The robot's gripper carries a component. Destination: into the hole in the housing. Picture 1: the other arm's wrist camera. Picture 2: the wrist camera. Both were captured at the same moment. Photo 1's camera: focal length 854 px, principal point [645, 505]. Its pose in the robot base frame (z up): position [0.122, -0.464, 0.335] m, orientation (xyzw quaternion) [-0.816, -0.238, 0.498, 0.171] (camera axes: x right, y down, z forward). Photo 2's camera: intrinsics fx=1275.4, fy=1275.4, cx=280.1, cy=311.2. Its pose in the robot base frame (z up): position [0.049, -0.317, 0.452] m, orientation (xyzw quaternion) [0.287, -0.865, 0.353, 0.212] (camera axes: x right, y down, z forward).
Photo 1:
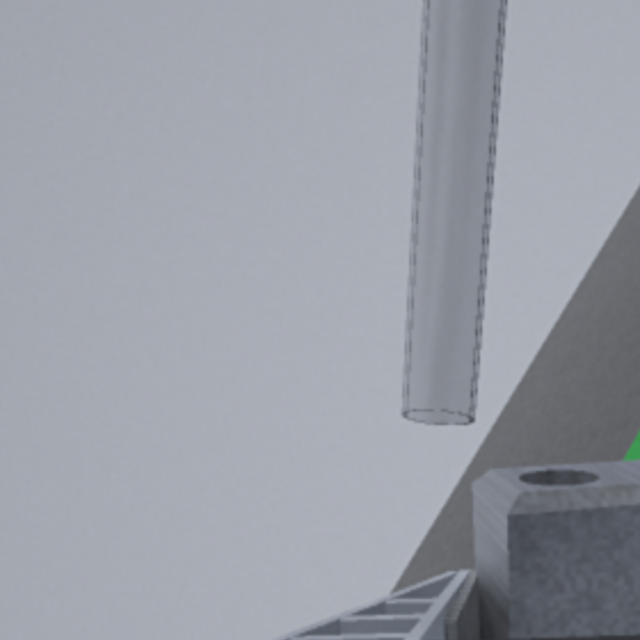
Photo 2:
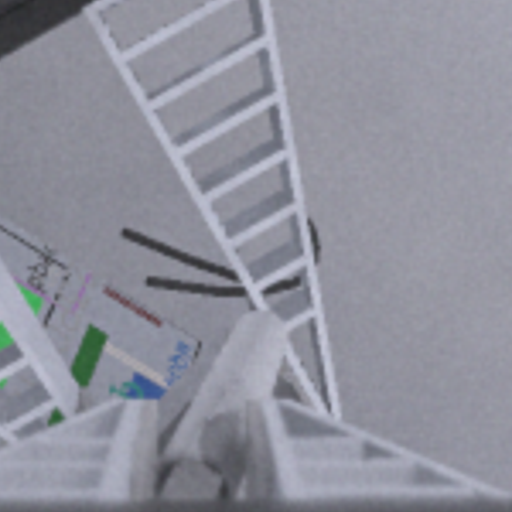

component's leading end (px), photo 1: [438, 417]
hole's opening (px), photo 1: [559, 477]
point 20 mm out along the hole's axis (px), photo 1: [557, 337]
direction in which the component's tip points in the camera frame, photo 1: [-0.13, 0.95, 0.28]
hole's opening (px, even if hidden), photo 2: [232, 444]
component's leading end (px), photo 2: [260, 336]
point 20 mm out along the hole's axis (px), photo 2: [235, 480]
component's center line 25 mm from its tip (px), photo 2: [245, 371]
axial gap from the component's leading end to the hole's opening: 11 mm
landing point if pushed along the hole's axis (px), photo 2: [257, 323]
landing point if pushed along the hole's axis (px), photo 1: [442, 503]
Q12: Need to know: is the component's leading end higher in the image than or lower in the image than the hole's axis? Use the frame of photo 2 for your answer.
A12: higher
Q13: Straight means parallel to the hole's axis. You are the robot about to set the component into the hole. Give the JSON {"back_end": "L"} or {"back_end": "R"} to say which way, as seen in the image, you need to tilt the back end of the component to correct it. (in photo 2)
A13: {"back_end": "R"}
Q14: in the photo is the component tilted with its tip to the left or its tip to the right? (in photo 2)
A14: right
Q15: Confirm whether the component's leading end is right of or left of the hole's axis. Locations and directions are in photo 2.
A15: right
